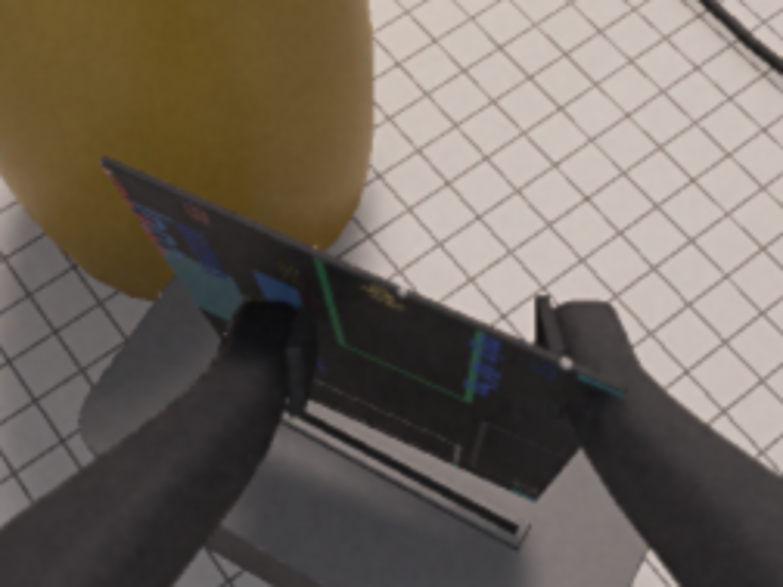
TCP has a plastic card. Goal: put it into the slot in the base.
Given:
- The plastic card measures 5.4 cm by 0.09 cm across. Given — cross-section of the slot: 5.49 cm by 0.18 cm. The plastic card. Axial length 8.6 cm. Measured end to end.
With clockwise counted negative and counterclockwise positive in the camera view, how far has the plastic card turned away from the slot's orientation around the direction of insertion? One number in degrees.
+4°
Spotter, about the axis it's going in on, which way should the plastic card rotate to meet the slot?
Clockwise
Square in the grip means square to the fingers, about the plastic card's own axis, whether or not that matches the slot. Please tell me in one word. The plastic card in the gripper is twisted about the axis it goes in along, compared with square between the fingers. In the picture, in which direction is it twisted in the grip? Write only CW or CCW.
CW
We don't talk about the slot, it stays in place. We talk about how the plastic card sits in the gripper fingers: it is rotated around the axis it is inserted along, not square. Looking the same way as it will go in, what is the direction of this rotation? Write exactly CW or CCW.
CW
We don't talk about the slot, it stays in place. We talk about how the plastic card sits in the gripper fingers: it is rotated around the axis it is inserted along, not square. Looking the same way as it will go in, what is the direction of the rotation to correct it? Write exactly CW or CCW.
CCW
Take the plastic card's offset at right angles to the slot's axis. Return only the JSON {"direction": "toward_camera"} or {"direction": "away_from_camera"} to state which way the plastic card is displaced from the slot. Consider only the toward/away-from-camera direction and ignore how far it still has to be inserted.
{"direction": "away_from_camera"}
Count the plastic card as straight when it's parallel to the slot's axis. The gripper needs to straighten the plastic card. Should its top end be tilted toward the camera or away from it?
away
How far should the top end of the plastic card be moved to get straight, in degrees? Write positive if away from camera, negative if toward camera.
+9°
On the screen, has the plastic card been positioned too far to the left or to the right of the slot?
It has been positioned too far to the right.
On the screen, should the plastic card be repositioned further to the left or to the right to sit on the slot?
It should be repositioned further to the left.
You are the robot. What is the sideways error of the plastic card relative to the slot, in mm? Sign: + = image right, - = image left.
+2 mm
